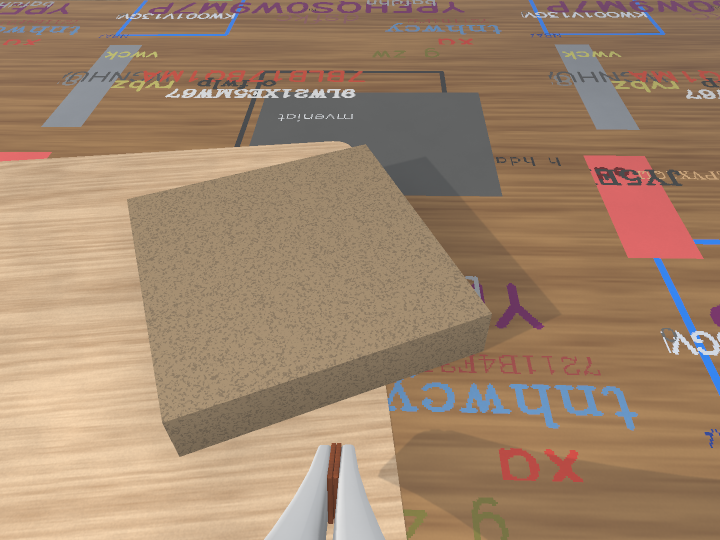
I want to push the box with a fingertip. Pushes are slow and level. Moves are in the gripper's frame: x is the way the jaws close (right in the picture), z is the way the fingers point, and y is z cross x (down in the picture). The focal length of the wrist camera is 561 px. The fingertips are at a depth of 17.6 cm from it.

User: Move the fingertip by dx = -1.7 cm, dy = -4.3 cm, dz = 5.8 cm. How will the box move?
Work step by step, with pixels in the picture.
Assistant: The push goes from (337, 463) to (298, 294).
In the picture, it goes mostly up.
The center of mass is at (291, 269). Projected to the push's height, it's at (290, 260).
The push's line passes through the center of mass.
Pushing up, through the center of mass, slides it with almost no turn.
Answer: It slides along with almost no turn.
